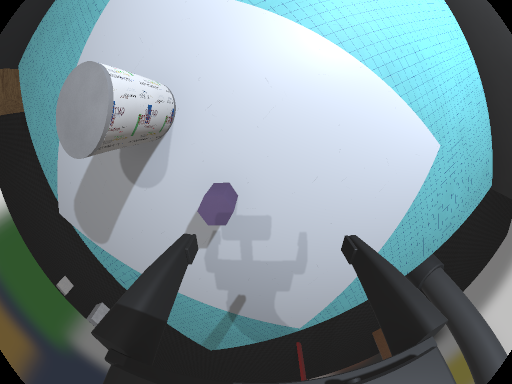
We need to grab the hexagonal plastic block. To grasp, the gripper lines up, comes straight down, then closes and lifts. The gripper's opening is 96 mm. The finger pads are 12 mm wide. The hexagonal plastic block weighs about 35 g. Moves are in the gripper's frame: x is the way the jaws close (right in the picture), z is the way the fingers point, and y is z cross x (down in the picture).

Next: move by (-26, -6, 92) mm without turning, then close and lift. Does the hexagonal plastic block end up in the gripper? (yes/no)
no

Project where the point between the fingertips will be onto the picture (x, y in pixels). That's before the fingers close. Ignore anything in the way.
(242, 187)
